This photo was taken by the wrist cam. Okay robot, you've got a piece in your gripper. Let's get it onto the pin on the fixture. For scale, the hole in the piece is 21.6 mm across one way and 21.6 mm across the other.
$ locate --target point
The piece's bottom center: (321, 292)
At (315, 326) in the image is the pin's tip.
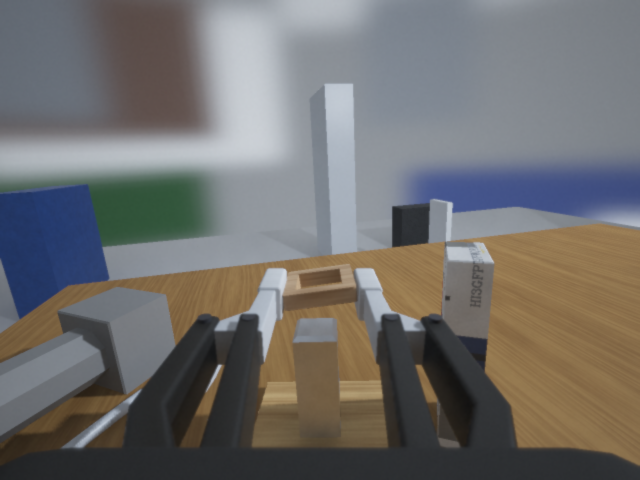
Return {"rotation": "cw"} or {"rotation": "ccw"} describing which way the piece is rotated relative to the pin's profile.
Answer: {"rotation": "ccw"}
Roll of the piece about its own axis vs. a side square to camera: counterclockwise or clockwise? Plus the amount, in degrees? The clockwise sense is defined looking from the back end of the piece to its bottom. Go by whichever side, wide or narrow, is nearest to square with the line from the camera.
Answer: Clockwise, 3°
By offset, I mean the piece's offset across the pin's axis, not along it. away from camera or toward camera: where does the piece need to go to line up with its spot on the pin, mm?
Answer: toward camera, 5 mm
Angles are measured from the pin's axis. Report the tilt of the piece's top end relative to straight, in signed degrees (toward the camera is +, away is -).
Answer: -2°
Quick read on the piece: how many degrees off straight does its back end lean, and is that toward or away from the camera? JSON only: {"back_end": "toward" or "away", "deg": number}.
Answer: {"back_end": "away", "deg": 2}
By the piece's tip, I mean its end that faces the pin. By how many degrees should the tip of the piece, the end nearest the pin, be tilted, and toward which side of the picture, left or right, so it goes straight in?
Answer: 5° to the left
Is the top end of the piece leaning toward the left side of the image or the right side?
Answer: Left side
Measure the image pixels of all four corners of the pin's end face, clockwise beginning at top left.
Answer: (300, 318), (332, 317), (332, 335), (296, 336)
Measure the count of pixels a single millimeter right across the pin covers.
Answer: 2.0
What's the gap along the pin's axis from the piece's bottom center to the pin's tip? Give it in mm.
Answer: 16 mm
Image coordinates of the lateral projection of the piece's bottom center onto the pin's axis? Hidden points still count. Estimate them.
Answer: (313, 297)
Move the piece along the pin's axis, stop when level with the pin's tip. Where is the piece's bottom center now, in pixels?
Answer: (322, 321)
